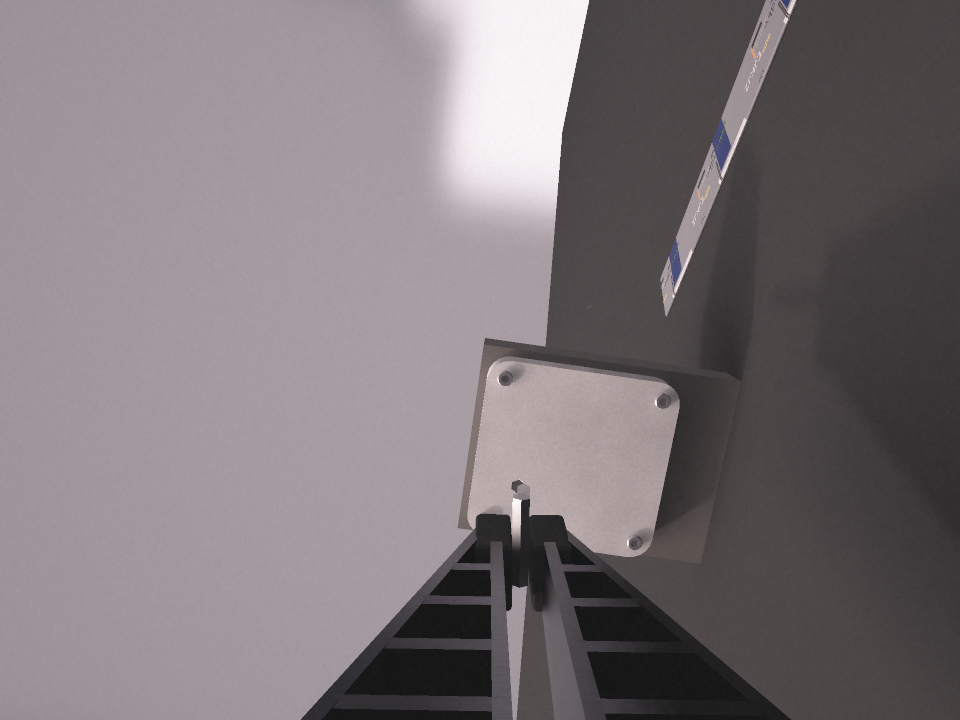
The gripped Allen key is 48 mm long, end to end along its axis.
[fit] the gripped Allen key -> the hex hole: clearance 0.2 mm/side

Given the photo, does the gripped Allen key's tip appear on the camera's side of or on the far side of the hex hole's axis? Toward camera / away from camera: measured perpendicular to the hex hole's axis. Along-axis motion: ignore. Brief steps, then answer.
Tip at (523, 489), hex hole at (518, 486)
Gap along the axis ≈ 25.3 mm
Pushed straight in, it lands at (521, 457)
Its miss has a component of 28.3 px towards the camera
Scale that way ≈ 3.07 px/mm
Offset = 28.3 / 3.07 = 9.2 mm
=> Camera's side
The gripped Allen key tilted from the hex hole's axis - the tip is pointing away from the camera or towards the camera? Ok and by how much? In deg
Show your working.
If it were straight, the gripped Allen key would be seen about 22° from end-on
It's seen about 21° from end-on
Its back end leans 22 - 21 = 1° towards the camera, so its tip points away from the camera
=> Away, 1°
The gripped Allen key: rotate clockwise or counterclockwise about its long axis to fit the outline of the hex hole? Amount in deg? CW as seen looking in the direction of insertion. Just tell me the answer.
Clockwise, 7°
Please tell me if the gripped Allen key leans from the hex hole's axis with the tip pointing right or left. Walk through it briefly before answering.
Tip at (523, 489)
30 mm back along its center line: (521, 538)
If it were straight, that would be at (527, 541)
The difference has a component of 6.1 px left
At about 4.51 px/mm, that's 6.1 / 4.51 = 1.4 mm
Its back end leans asin(1.4 / 30) = 3° that way, so its tip points right
=> Right
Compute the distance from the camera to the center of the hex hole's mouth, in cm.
20.1 cm
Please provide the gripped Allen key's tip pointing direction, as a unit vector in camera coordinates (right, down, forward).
[0.08, -0.16, 0.98]
